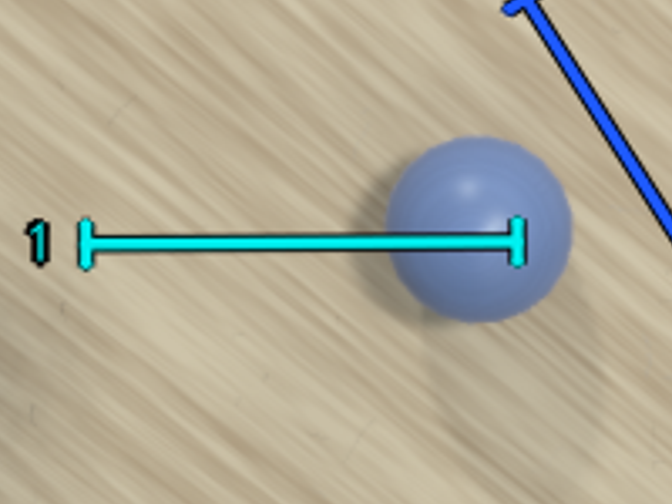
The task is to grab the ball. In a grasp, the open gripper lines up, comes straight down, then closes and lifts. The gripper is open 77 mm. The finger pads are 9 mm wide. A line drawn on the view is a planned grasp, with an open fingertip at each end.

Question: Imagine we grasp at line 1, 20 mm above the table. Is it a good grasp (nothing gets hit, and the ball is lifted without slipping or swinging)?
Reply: No.
